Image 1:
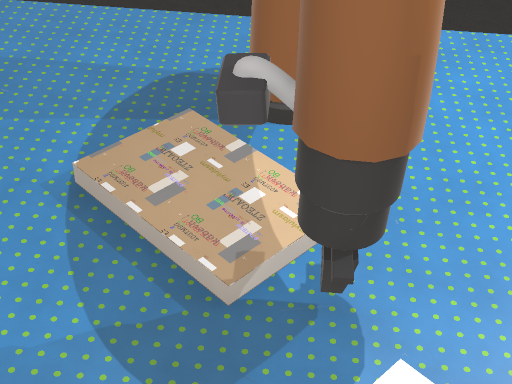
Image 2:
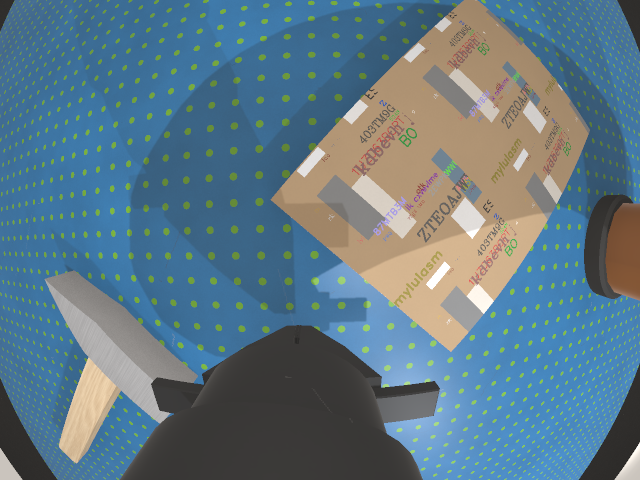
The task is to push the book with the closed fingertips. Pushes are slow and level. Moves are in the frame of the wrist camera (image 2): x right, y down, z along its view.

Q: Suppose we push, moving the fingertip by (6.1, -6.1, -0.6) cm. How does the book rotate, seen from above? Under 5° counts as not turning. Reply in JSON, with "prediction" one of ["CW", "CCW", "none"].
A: {"prediction": "none"}
